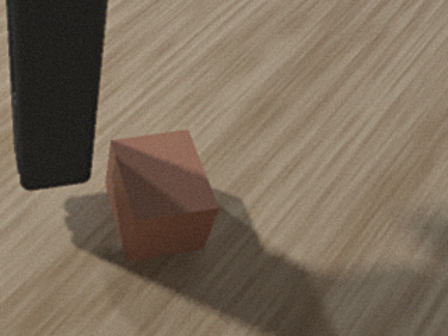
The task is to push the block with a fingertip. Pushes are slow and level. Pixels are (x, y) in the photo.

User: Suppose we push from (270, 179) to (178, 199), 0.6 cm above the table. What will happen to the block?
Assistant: It slides along with almost no turn.

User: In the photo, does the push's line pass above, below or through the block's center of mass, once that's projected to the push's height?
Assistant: Through it

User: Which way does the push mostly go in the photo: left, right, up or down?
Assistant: left
